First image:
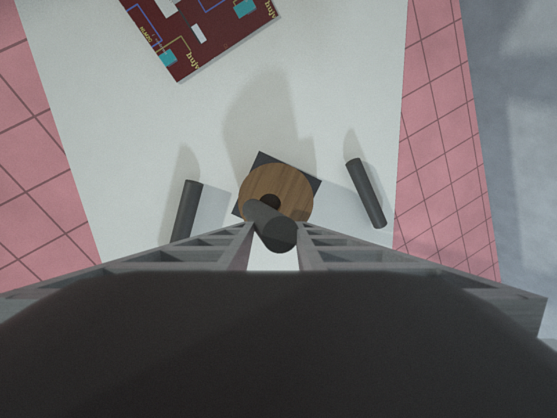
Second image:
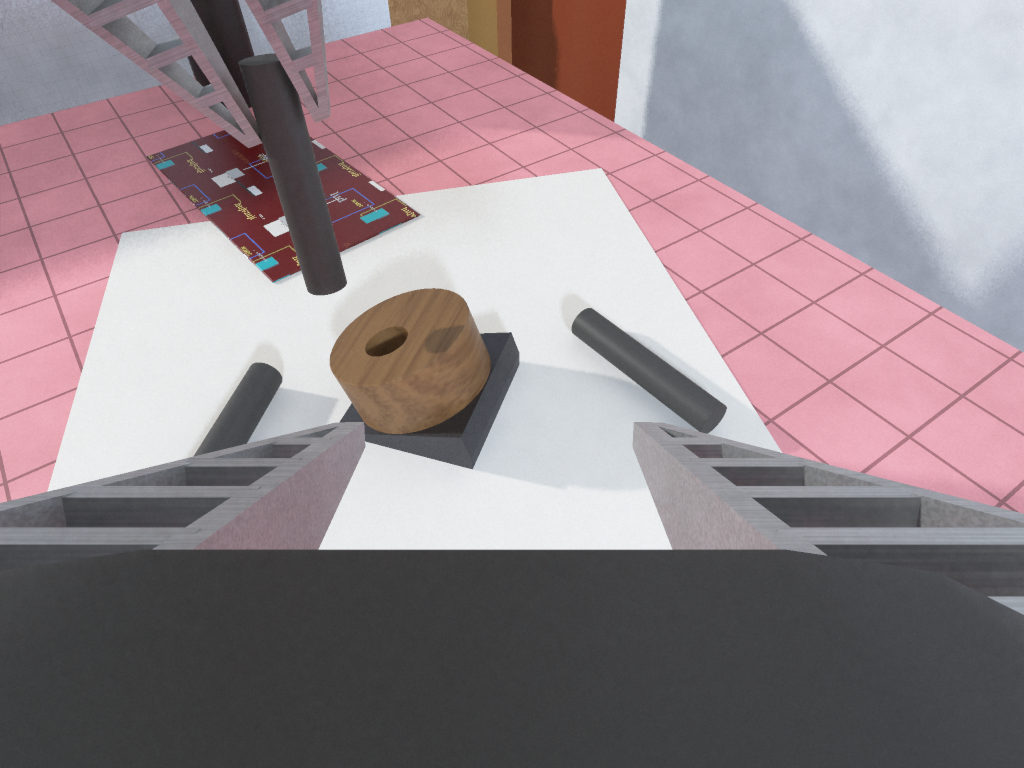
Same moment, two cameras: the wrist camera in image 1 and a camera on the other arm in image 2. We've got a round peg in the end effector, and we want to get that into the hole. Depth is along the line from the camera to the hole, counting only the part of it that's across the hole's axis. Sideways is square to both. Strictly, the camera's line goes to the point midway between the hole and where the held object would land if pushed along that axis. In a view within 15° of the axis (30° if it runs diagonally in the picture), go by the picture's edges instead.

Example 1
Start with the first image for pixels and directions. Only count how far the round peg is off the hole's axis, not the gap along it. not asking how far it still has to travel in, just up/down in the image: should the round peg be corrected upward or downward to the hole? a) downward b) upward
a
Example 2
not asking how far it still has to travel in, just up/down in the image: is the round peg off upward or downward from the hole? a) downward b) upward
b
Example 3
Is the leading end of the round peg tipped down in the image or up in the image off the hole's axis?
Down
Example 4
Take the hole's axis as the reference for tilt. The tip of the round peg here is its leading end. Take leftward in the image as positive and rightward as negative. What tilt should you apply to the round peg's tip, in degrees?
-13°
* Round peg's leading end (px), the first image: (253, 209)
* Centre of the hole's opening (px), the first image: (269, 205)
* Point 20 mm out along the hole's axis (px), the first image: (268, 209)
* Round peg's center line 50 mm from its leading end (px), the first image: (266, 222)
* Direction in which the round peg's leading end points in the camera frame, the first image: [-0.23, -0.12, 0.96]
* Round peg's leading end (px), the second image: (327, 285)
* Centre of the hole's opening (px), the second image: (386, 341)
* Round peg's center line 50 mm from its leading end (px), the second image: (290, 153)
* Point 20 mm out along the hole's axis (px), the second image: (364, 301)
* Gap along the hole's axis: 30.9 mm
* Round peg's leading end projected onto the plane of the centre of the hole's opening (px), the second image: (363, 346)
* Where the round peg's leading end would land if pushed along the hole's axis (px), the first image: (256, 203)
